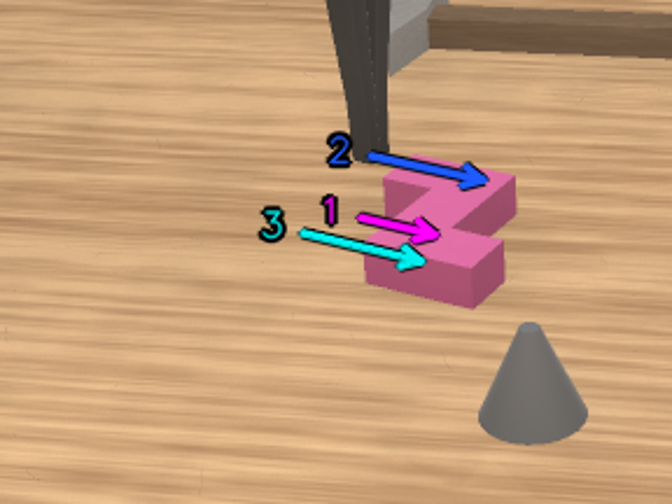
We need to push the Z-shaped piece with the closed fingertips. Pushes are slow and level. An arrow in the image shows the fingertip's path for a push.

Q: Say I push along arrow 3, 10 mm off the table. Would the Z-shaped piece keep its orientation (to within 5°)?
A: No.
